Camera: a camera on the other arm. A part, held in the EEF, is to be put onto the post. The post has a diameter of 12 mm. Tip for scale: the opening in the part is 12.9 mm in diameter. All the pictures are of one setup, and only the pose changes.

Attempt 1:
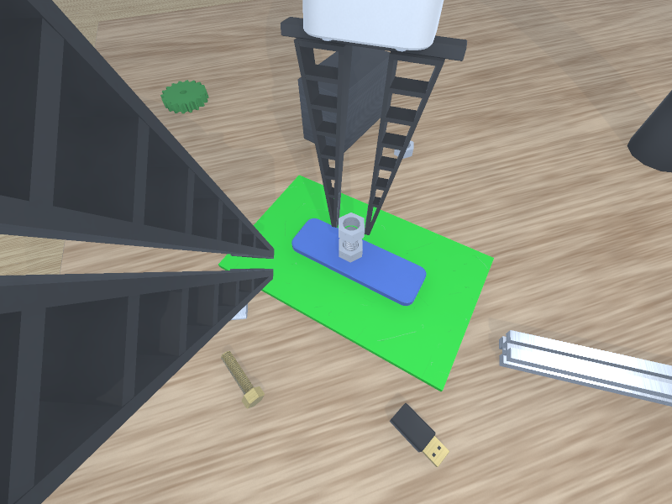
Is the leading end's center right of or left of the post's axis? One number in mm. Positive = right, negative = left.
0
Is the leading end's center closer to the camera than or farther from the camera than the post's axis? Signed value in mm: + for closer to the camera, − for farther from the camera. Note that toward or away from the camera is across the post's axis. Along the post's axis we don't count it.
0
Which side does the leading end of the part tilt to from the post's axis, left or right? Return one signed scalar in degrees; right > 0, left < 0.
0
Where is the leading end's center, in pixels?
(351, 231)
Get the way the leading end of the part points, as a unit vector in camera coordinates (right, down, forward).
[0.01, 0.55, 0.83]

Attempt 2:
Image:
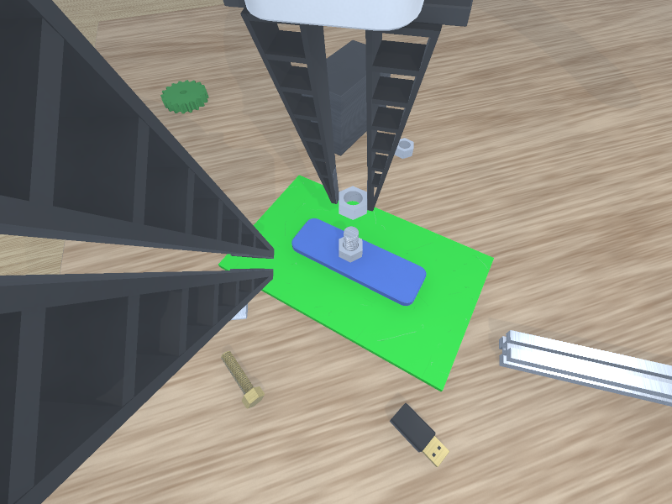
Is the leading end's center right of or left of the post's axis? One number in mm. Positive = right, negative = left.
0
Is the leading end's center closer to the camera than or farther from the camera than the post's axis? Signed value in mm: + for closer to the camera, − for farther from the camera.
0
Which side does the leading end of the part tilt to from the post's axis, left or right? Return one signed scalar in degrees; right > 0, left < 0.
0
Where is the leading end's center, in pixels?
(352, 207)
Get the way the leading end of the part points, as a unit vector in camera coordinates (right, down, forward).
[0.01, 0.55, 0.84]

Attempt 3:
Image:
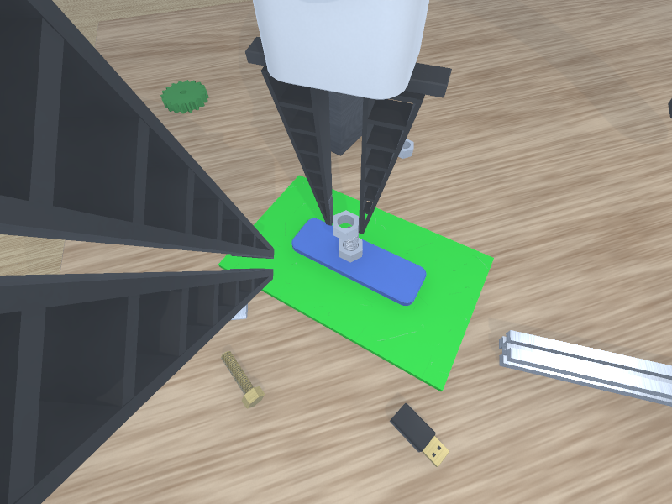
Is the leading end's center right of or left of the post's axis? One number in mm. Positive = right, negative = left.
-5
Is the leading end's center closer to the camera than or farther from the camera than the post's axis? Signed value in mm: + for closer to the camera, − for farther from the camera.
-2
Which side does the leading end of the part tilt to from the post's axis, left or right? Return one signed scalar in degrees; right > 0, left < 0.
0
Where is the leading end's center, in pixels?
(345, 229)
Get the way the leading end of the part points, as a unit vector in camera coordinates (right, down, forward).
[0.01, 0.55, 0.84]

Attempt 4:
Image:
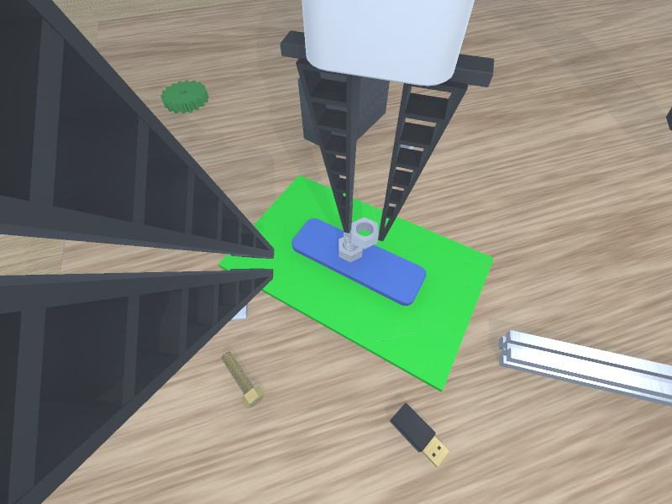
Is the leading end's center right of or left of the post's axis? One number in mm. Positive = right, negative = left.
10
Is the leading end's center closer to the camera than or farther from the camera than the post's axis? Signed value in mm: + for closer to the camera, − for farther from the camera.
6
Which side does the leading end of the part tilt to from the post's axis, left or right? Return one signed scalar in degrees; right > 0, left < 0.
0
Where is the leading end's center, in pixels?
(363, 237)
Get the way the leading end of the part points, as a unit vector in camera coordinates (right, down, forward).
[0.01, 0.55, 0.84]

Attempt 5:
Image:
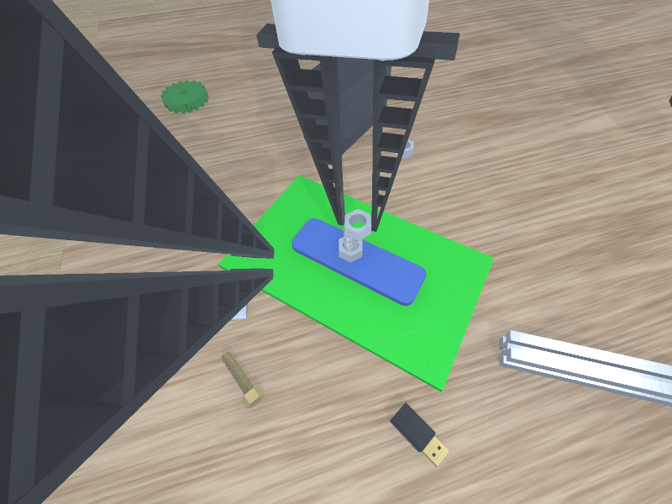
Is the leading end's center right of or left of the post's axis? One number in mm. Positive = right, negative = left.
5
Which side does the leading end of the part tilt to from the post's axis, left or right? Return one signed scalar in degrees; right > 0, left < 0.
3
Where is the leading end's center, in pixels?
(358, 228)
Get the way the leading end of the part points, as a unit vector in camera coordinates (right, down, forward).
[0.07, 0.51, 0.85]

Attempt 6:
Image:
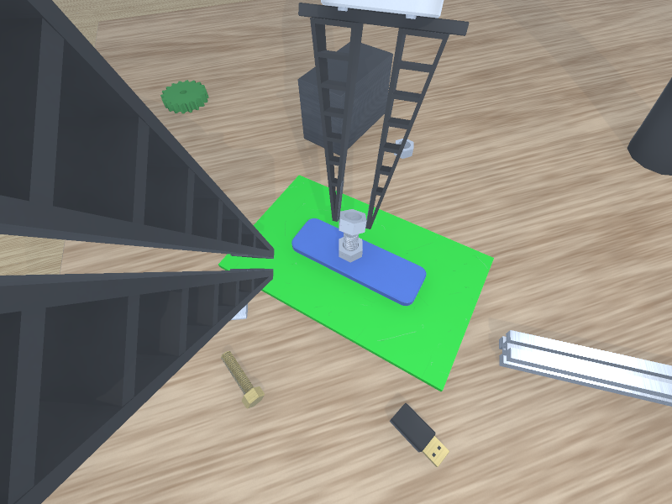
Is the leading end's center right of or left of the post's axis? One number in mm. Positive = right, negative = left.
0
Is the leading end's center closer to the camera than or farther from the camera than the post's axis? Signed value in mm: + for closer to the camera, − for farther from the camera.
0
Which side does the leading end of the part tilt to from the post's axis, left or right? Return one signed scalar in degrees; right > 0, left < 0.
-4
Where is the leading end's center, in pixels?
(351, 227)
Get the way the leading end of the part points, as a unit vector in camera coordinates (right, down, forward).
[-0.09, 0.81, 0.58]

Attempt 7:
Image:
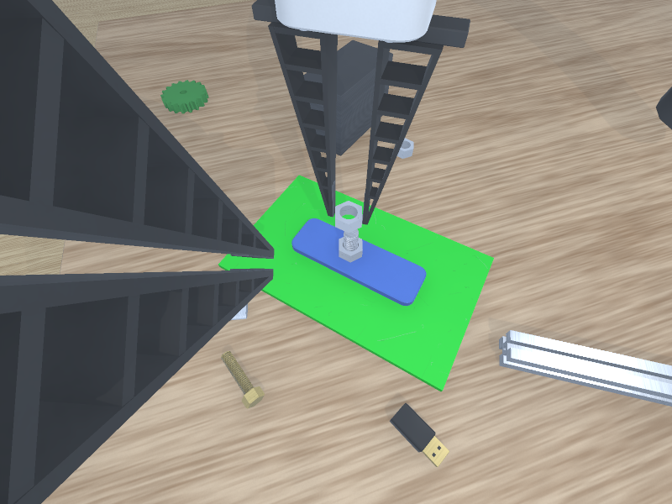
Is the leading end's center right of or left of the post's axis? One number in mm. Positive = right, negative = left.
-3
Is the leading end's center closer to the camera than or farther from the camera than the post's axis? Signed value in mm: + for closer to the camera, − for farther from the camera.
1
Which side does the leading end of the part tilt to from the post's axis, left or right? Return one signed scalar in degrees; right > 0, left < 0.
0
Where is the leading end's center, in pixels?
(348, 221)
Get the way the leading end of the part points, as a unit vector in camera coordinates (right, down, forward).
[0.01, 0.55, 0.84]

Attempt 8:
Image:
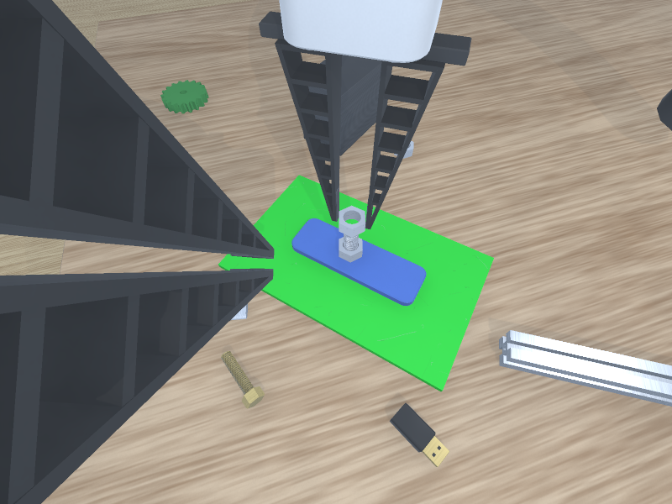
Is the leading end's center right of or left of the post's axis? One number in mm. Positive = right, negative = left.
0
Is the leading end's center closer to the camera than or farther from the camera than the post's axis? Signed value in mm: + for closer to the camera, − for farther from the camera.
0
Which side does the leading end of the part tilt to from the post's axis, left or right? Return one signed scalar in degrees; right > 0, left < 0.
0
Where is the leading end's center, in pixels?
(351, 225)
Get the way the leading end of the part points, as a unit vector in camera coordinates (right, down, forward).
[0.01, 0.55, 0.84]
